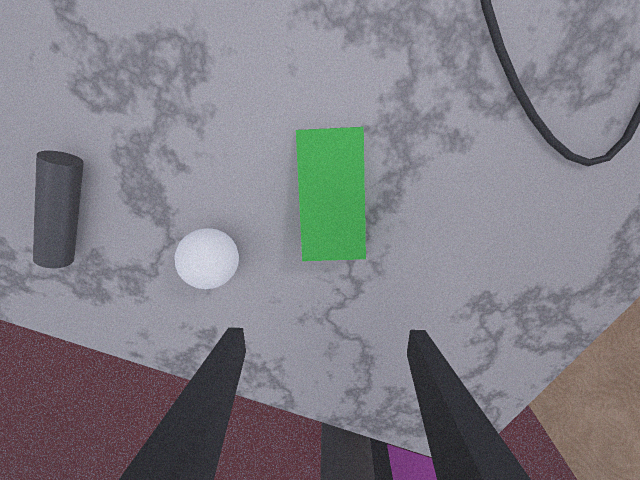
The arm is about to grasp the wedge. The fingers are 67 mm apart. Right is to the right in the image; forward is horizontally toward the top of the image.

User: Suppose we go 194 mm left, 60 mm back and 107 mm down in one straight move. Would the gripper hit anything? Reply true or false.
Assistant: false
